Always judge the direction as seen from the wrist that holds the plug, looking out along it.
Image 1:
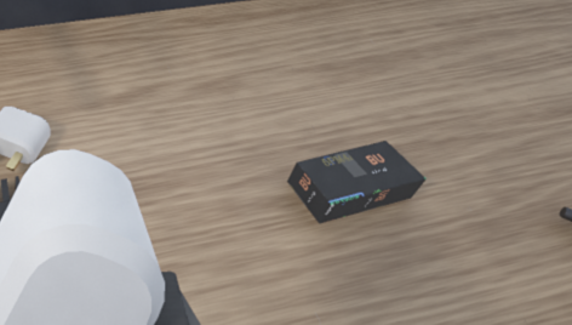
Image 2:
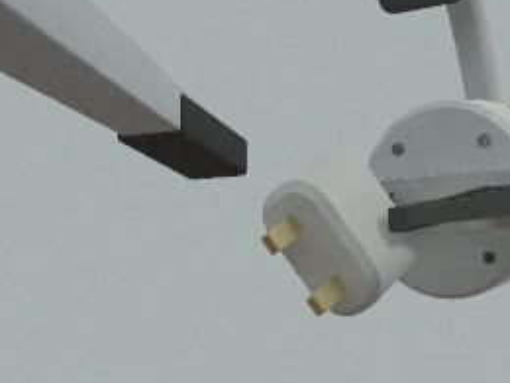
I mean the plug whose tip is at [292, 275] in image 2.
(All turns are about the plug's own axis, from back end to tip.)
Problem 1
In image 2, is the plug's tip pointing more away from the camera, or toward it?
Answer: toward
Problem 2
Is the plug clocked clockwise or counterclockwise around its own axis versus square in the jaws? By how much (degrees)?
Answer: 27° clockwise
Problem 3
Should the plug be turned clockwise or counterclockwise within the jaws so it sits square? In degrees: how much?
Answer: 27° counterclockwise
